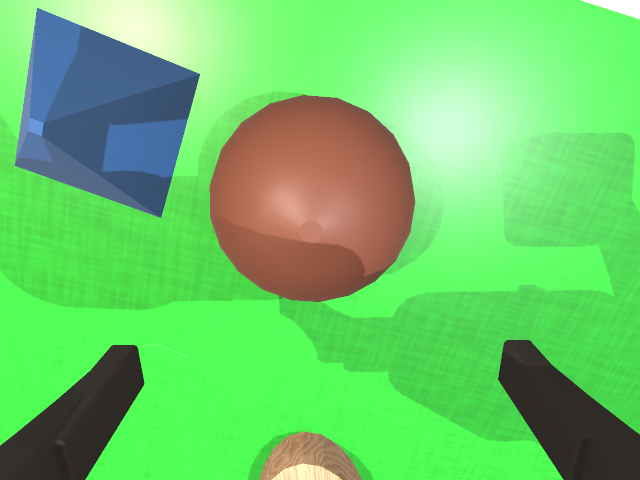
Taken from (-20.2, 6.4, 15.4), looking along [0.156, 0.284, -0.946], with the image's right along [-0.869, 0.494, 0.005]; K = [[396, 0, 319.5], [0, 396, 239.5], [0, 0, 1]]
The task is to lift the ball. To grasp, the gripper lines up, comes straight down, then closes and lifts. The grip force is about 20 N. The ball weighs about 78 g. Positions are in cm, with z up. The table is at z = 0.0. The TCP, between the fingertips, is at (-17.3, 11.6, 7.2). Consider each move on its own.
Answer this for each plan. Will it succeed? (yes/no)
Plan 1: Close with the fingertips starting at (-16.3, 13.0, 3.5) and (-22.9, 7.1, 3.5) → yes
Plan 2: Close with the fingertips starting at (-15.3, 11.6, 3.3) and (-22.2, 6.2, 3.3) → yes
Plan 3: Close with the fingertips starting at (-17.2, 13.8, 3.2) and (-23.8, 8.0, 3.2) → no
